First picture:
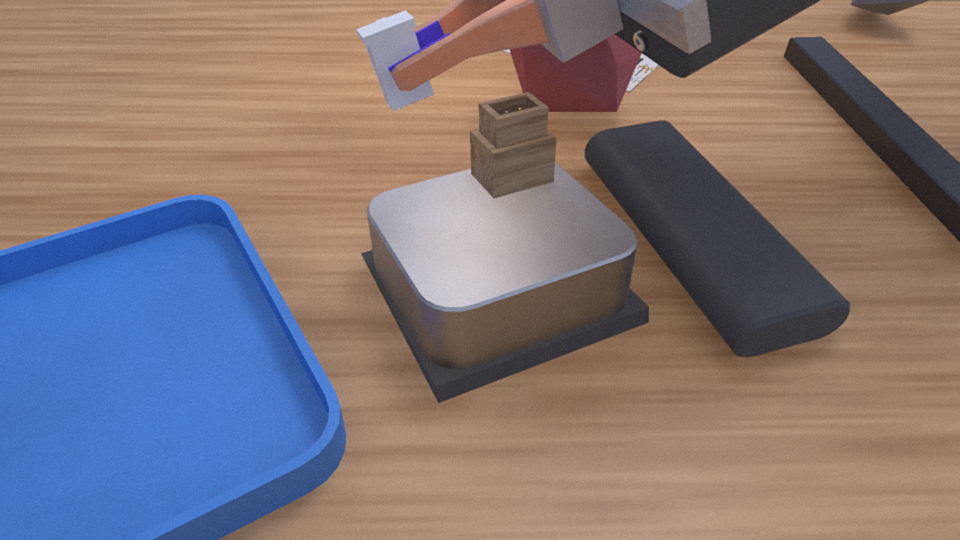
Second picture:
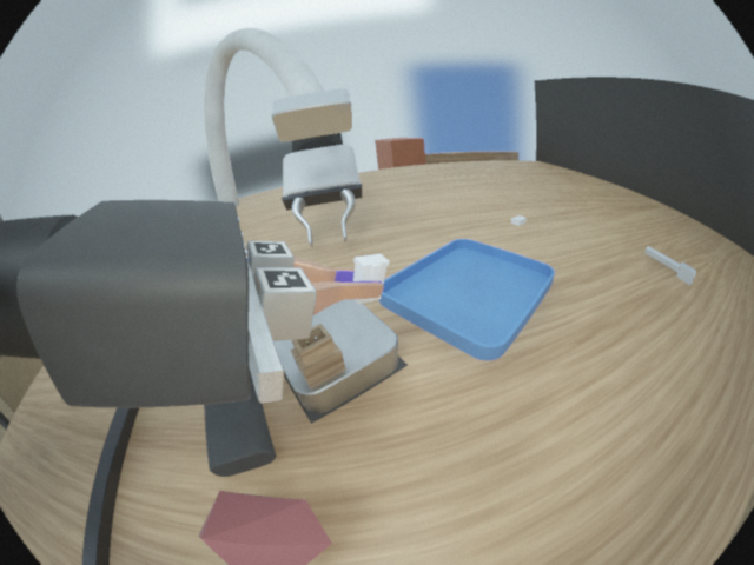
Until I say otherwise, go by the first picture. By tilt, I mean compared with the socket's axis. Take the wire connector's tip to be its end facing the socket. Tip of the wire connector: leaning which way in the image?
Right
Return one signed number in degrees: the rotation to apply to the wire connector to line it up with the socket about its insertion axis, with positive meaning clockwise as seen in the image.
-4
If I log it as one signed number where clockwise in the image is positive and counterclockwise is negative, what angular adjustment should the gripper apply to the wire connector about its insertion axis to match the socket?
-4°
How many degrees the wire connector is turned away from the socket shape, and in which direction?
4° clockwise
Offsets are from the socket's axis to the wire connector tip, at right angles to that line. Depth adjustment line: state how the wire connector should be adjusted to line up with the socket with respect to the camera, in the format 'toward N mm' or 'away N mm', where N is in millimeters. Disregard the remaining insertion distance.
away 11.1 mm
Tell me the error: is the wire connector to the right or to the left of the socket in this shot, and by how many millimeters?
To the left, 27.5 millimeters
